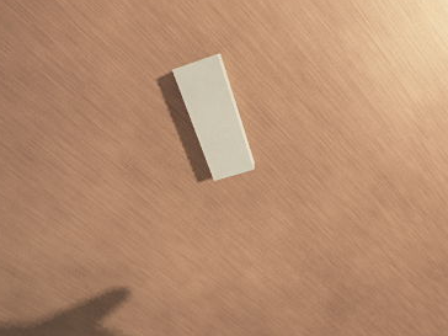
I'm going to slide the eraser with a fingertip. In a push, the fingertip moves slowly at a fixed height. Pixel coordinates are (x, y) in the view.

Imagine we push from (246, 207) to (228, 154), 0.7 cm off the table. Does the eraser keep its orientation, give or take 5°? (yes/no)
yes
